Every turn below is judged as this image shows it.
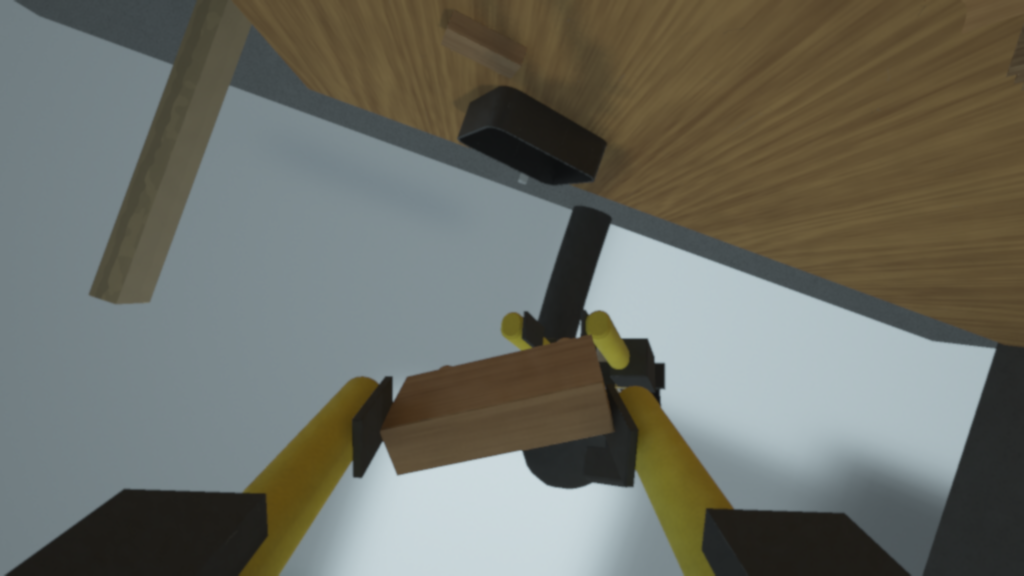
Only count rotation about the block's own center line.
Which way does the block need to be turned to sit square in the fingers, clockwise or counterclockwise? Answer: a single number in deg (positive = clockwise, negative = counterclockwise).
17
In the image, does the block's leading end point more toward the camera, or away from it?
away
